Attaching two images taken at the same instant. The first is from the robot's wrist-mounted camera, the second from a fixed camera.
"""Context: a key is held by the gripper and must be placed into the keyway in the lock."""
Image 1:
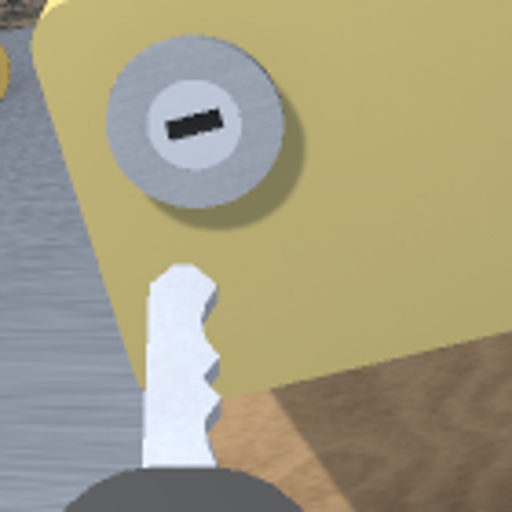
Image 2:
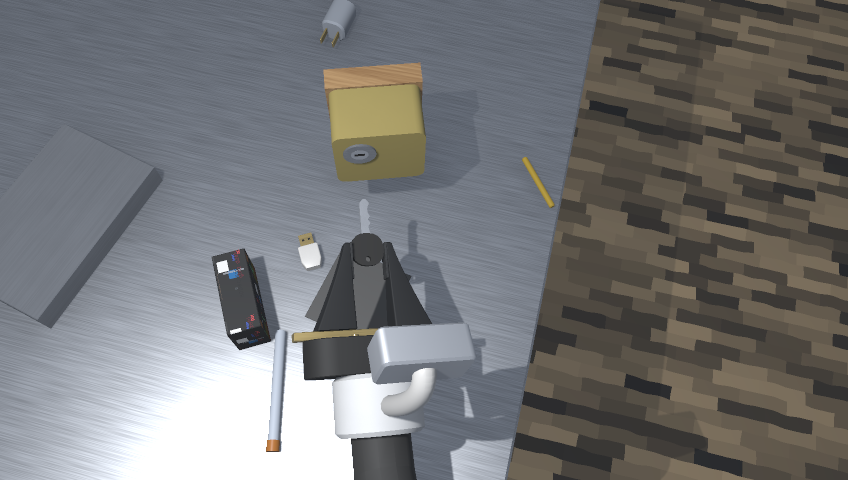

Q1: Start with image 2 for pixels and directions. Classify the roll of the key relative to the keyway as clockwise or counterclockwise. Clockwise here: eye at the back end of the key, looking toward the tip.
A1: Clockwise
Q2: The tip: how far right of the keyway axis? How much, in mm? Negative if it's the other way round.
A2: 0.0
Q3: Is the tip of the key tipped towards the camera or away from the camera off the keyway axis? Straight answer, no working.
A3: Towards
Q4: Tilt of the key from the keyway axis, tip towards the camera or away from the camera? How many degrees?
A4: Towards, 11 degrees
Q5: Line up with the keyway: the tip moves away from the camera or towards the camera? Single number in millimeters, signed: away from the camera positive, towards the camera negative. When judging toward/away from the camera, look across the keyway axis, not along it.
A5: -0.2
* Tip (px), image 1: (183, 274)
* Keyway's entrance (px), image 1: (194, 124)
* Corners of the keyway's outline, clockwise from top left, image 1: (164, 121), (218, 107), (224, 127), (170, 141)
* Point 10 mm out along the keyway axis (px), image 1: (191, 156)
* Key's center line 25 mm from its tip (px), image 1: (183, 470)
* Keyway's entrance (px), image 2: (359, 155)
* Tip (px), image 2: (363, 199)
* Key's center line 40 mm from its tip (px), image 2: (367, 252)
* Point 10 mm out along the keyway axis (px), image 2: (360, 166)
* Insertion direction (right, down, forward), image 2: [-0.11, -0.91, 0.40]
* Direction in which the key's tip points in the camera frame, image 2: [-0.09, -0.97, 0.22]
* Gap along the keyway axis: 38.0 mm
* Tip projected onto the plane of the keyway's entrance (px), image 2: (359, 155)
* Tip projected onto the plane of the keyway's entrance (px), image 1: (194, 126)
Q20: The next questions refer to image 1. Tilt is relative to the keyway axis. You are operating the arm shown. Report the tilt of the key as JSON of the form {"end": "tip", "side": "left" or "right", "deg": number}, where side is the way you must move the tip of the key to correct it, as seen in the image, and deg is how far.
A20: {"end": "tip", "side": "right", "deg": 3}
